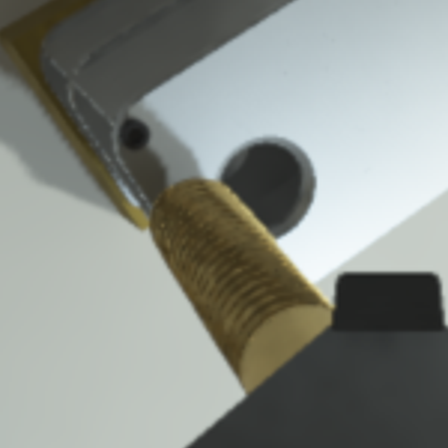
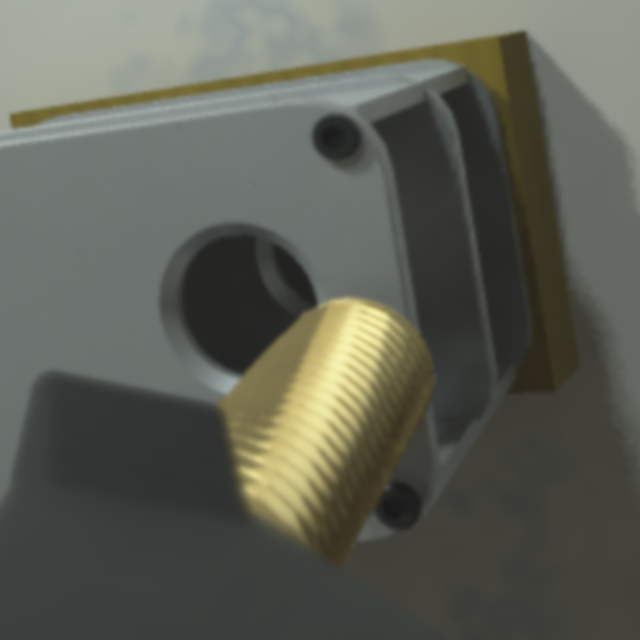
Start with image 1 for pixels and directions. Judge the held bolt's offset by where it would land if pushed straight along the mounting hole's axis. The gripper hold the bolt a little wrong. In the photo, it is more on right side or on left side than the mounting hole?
Left side
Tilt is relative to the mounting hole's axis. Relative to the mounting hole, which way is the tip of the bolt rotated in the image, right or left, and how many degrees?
Right, 4 degrees
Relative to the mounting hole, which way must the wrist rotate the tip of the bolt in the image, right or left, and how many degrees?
Left, 4 degrees
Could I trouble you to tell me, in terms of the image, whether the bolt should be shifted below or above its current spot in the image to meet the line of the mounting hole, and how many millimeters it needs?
Above, 1 mm
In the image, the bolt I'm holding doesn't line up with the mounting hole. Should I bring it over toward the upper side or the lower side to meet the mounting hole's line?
upper
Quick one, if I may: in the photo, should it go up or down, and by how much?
Up, 1 mm
